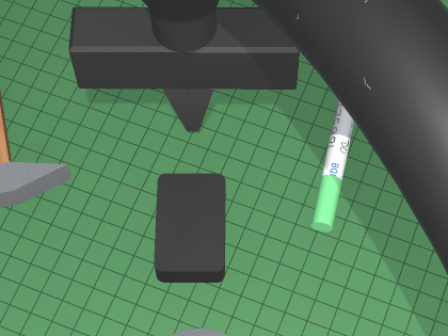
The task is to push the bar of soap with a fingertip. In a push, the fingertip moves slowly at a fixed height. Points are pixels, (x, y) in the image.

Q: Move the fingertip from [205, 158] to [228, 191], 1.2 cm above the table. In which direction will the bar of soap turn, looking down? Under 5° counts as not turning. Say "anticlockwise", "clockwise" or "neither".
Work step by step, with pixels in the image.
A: In the image, it goes mostly down.
The center of mass is at [190, 227].
The push's line passes right of the center of mass.
Pushing down, right of the center of mass, turns it clockwise.
Answer: clockwise
